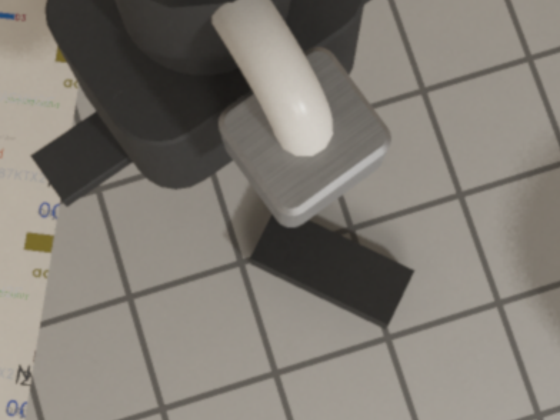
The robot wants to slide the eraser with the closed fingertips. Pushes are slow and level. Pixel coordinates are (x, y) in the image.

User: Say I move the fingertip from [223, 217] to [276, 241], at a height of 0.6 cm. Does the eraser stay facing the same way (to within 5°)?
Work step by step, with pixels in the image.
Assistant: In the image, it goes mostly right.
The center of mass is at [331, 267].
The push's line passes through the center of mass.
Pushing right, through the center of mass, slides it with almost no turn.
Answer: Yes
